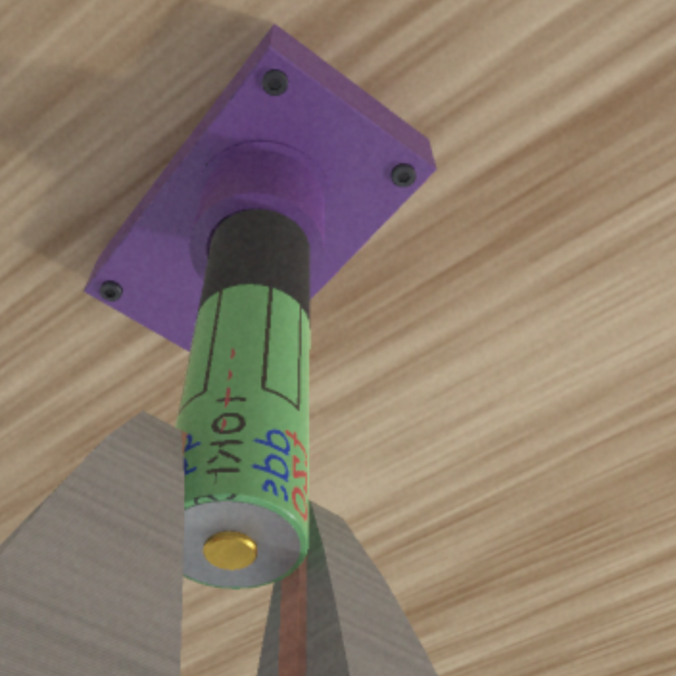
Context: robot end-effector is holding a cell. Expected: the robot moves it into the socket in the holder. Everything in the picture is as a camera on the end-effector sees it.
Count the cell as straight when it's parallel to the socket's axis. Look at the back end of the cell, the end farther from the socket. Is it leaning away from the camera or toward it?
Away
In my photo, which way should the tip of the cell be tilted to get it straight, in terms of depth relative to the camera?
Away from the camera
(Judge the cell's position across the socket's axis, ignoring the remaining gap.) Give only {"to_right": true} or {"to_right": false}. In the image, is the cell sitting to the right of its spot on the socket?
{"to_right": true}
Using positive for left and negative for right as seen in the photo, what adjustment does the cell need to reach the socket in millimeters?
+1 mm
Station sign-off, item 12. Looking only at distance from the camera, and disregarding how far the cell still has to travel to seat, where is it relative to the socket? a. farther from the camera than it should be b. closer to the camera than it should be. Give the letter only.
b
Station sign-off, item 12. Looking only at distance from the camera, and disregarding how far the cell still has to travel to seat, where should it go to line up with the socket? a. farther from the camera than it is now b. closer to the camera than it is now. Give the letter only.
a
